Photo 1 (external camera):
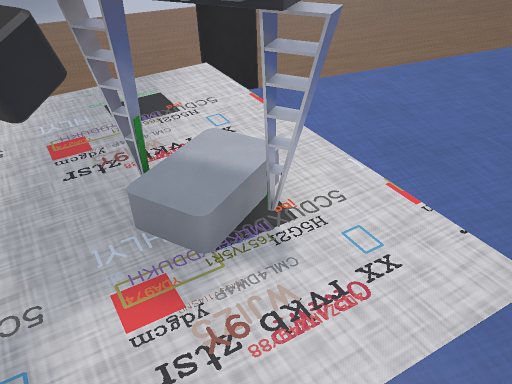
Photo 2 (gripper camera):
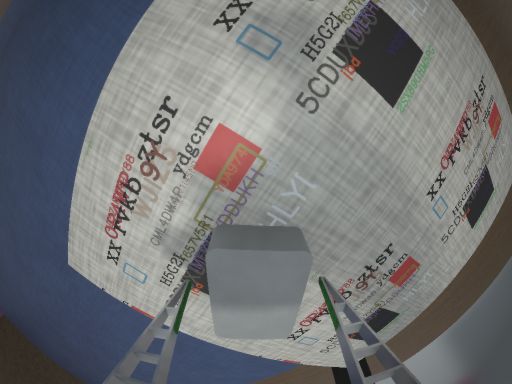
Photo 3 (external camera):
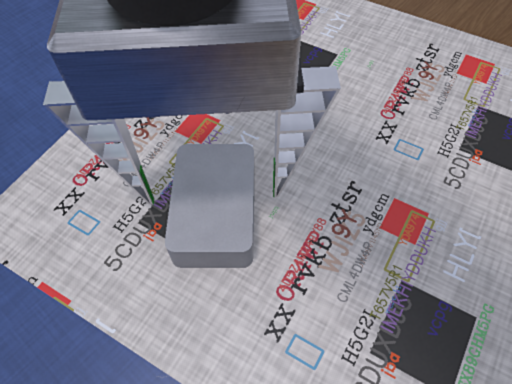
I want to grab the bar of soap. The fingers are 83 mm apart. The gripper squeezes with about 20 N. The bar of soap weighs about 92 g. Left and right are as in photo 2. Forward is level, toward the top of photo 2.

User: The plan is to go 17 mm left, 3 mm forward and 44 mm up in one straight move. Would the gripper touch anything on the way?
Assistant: No
